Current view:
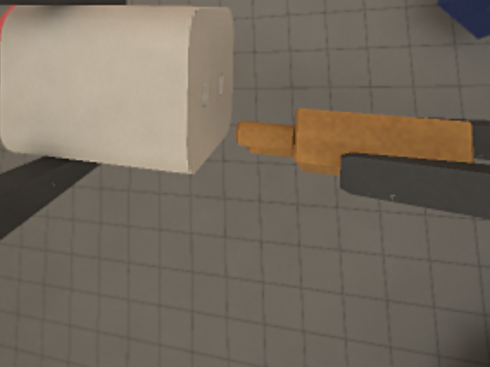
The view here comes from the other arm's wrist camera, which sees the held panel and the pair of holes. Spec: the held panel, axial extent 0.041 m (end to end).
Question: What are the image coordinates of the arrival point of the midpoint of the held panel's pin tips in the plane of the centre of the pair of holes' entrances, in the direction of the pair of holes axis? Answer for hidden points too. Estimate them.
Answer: (211, 134)

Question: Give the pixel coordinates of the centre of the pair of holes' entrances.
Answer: (213, 89)

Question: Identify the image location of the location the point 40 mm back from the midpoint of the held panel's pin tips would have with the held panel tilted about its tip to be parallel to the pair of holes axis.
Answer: (449, 157)

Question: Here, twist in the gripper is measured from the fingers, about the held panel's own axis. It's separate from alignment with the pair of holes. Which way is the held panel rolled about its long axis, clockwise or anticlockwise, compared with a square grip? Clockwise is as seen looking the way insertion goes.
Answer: clockwise

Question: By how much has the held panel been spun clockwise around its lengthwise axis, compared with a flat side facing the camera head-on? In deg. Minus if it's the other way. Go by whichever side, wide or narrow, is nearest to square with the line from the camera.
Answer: 6

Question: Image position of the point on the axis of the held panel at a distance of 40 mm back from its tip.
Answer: (449, 157)

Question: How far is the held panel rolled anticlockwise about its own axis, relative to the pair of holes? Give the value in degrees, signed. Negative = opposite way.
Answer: -21

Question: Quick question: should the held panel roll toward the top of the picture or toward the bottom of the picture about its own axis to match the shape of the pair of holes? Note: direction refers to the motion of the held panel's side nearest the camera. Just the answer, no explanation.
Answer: down

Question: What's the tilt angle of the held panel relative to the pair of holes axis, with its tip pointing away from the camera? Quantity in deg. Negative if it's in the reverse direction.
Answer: 0

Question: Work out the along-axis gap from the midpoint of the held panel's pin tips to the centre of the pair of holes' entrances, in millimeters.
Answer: 7.1 mm

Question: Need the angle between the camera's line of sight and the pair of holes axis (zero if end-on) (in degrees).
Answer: 77°

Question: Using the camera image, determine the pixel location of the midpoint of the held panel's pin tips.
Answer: (243, 137)
